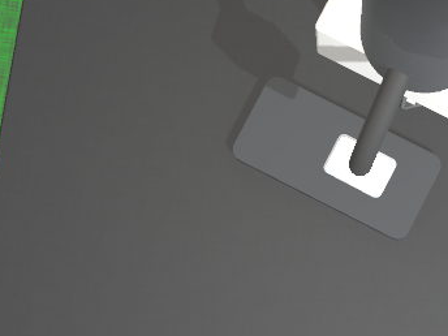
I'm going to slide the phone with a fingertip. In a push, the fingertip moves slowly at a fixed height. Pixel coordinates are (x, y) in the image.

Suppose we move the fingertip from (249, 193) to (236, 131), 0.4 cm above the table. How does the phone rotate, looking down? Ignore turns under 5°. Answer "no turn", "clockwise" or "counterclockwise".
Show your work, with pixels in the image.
In the image, it goes mostly up.
The center of mass is at (336, 158).
The push's line passes left of the center of mass.
Pushing up, left of the center of mass, turns it clockwise.
Answer: clockwise
